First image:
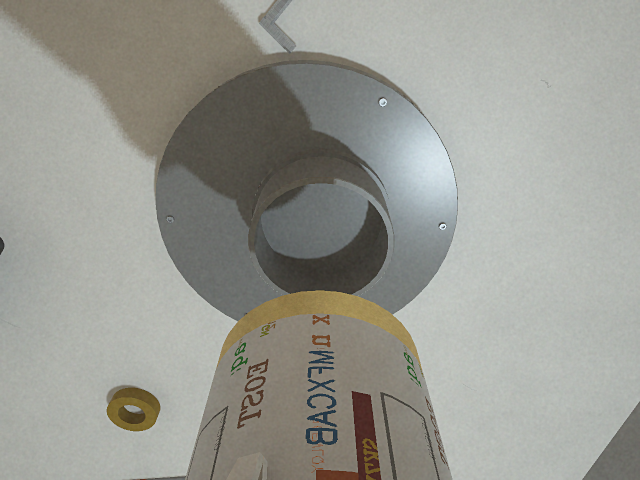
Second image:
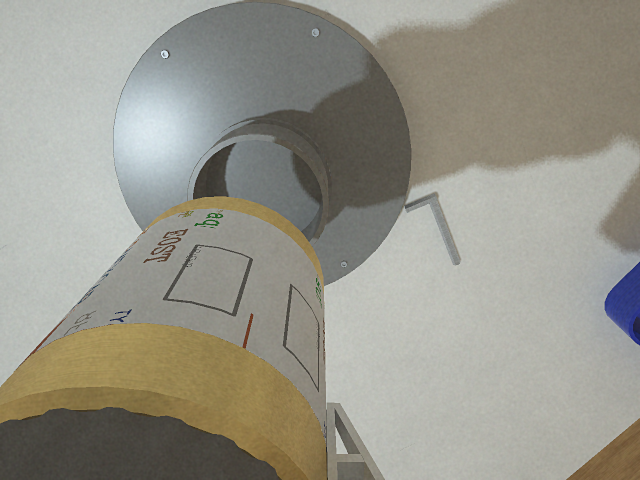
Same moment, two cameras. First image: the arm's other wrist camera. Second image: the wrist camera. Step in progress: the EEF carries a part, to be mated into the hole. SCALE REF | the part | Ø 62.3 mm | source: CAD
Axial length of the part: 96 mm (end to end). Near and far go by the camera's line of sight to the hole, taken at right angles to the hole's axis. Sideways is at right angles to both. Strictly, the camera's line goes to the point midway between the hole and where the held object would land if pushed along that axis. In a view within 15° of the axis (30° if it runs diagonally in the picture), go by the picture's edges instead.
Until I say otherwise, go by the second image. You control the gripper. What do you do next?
It's lined up and straight, so slide it straight in.
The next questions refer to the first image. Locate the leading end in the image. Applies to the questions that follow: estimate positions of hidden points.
x=319, y=368
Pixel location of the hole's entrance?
x=321, y=246
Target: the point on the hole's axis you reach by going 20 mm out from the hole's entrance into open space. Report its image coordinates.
x=320, y=268
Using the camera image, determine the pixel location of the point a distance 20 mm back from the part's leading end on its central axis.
x=318, y=420
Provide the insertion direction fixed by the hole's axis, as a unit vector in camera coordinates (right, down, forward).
[0.01, -0.48, 0.88]
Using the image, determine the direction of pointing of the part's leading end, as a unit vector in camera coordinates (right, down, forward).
[0.00, -0.47, 0.88]
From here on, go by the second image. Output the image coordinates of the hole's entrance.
x=258, y=205
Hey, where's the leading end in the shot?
x=228, y=285
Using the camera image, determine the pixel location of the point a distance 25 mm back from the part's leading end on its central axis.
x=212, y=330
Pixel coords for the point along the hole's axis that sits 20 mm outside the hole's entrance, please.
x=252, y=219
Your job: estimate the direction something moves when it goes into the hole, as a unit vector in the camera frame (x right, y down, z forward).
[0.00, -0.40, 0.92]
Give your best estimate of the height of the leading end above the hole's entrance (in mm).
79.7
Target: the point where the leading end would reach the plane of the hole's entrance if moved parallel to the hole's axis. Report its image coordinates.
x=259, y=205
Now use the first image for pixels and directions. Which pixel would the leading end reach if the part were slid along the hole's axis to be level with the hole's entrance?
x=320, y=245
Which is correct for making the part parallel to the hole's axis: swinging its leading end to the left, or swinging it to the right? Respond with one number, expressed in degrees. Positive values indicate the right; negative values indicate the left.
0
